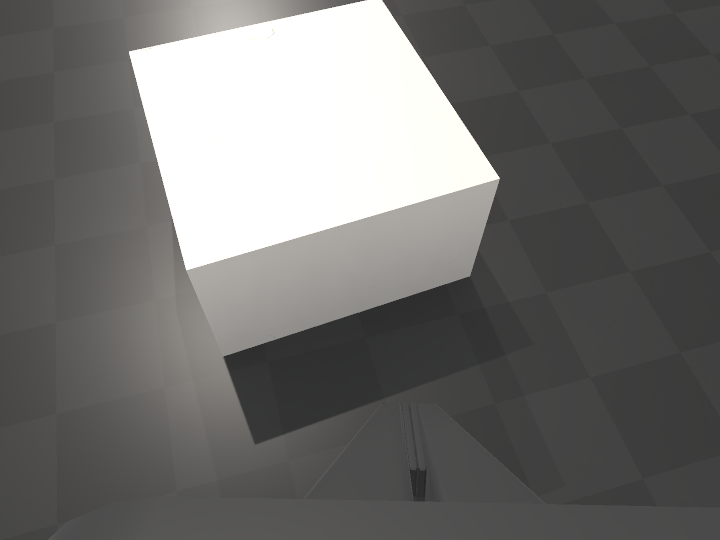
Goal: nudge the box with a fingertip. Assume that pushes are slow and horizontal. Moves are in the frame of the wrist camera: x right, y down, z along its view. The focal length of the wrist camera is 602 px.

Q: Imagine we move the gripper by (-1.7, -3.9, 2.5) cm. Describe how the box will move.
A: It slides along with almost no turn.

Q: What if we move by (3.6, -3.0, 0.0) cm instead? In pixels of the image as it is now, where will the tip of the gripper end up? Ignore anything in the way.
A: (589, 260)

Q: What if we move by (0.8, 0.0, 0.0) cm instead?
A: (451, 414)
